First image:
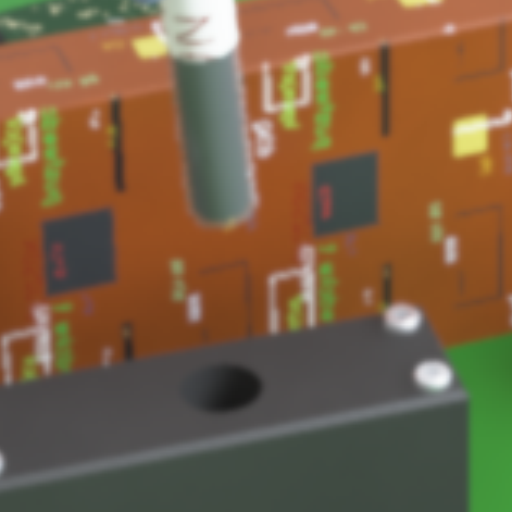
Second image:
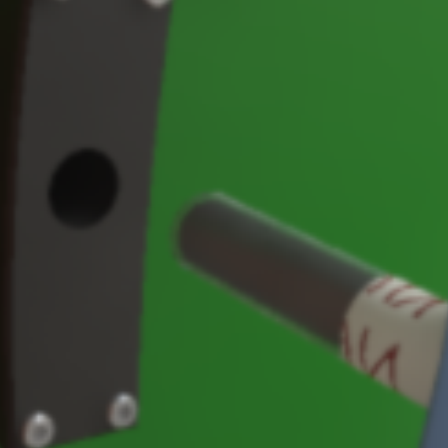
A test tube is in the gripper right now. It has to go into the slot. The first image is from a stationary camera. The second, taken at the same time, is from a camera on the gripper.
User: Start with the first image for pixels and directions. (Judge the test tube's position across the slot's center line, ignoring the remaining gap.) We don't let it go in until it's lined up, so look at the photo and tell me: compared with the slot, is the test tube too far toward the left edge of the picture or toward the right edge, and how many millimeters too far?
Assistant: Toward the right edge, 1.4 mm
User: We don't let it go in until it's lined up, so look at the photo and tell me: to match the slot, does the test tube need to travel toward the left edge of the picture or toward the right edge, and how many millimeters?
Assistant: Toward the left edge, 1.4 mm
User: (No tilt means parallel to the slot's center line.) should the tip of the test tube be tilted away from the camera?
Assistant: no
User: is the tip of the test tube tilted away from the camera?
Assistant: yes
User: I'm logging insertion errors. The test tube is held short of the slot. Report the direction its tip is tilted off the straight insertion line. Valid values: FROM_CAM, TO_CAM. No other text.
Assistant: FROM_CAM
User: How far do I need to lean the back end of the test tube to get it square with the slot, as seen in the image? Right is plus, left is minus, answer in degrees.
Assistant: 4°
